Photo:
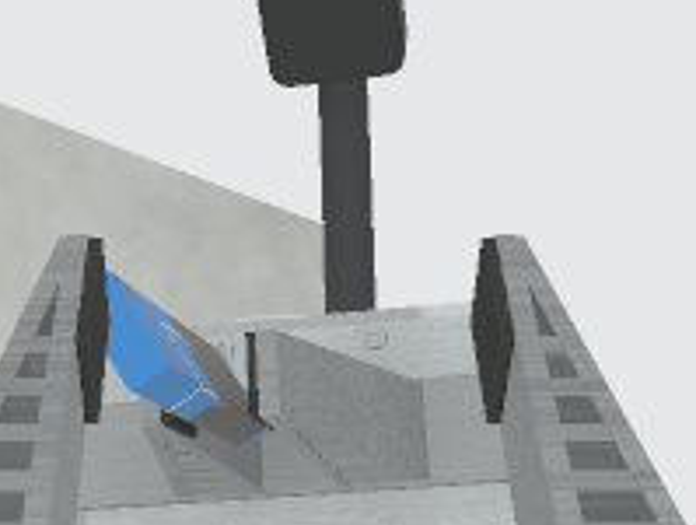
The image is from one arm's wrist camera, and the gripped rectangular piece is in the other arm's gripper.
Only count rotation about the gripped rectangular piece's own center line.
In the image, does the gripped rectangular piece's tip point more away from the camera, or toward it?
Toward

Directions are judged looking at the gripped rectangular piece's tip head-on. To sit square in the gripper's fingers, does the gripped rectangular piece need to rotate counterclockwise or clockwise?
Clockwise

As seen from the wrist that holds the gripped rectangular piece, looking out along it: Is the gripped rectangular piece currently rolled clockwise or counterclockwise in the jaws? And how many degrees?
Clockwise, 30 deg

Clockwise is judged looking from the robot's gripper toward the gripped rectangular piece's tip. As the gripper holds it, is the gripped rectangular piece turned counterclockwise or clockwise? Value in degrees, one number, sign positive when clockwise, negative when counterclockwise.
30
